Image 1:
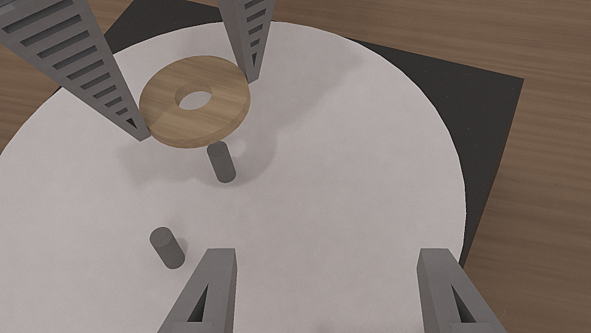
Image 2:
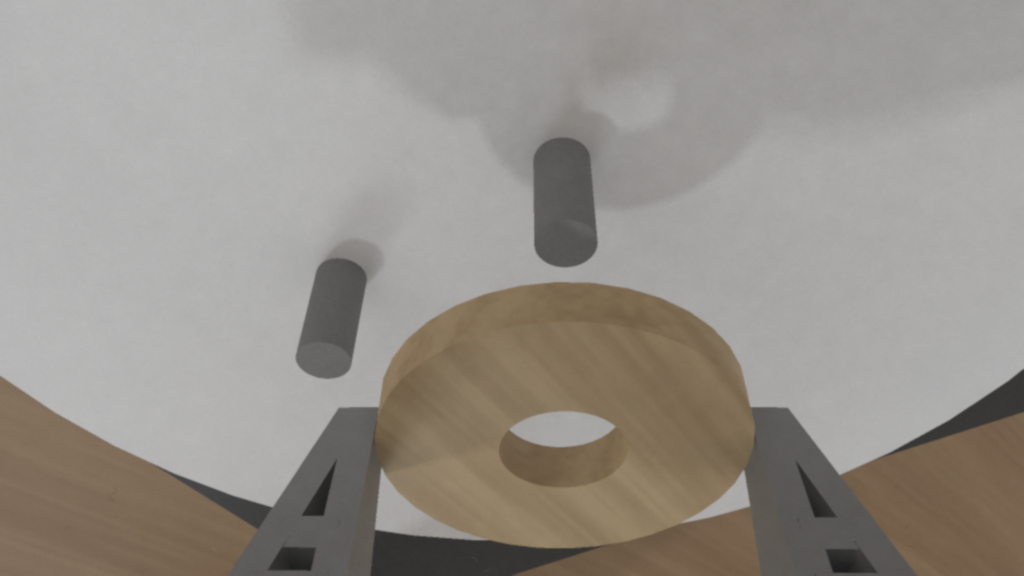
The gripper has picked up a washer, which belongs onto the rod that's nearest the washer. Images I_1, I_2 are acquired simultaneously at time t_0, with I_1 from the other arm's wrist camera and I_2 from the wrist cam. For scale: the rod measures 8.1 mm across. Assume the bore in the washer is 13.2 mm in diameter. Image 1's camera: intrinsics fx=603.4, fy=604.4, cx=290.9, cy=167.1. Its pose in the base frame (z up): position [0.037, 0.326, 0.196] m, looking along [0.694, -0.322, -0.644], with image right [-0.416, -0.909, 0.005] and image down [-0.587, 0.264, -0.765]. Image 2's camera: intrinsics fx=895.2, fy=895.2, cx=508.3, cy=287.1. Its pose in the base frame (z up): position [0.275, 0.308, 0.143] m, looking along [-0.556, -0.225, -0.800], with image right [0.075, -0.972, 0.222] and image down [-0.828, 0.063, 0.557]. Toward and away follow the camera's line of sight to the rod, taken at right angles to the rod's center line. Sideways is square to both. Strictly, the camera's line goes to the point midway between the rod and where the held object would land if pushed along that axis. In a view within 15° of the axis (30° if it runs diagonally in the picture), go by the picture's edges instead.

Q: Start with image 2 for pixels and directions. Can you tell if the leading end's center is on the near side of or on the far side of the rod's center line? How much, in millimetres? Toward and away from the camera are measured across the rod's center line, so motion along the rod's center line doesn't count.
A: 0.1 mm to the near side
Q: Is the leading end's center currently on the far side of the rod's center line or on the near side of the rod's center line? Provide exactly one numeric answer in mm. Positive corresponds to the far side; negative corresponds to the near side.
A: -0.1
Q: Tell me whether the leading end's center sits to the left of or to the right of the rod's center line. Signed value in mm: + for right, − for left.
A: -1.3
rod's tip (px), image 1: (217, 148)
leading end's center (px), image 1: (197, 105)
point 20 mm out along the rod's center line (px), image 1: (204, 115)
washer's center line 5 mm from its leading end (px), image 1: (193, 95)
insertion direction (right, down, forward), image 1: [0.12, 0.57, 0.81]
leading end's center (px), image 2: (561, 410)
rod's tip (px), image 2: (565, 244)
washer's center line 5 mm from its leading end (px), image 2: (563, 449)
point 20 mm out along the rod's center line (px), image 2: (571, 362)
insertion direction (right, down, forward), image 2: [0.01, -0.70, 0.72]
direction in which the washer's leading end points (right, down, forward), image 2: [0.01, -0.70, 0.72]
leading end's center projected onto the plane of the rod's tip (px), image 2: (555, 244)
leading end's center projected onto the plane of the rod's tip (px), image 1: (213, 150)
